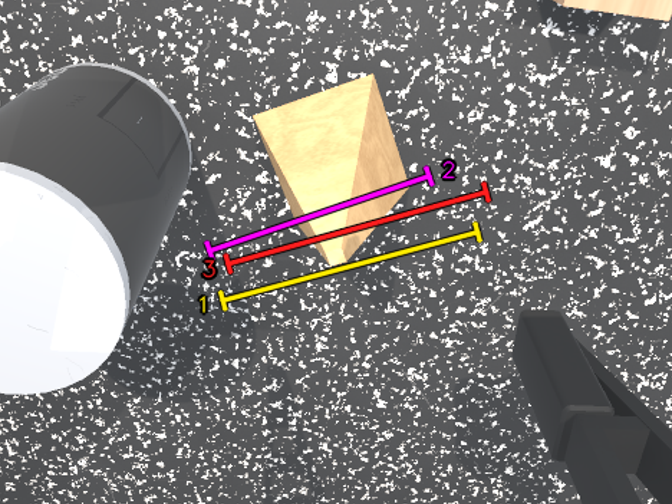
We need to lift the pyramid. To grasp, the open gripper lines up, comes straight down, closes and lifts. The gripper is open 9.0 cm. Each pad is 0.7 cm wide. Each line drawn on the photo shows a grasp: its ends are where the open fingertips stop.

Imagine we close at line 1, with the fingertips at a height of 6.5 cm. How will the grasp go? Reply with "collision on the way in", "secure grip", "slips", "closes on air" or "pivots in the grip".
closes on air
